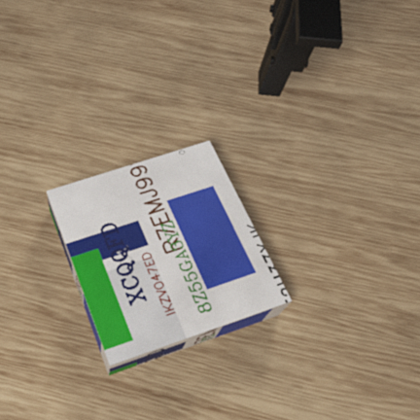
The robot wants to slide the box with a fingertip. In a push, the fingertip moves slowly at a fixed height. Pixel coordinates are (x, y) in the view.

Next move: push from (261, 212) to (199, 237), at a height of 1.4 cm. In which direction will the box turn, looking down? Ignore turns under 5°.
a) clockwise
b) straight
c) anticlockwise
b

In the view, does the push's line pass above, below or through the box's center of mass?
Through it

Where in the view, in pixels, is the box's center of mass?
(161, 252)
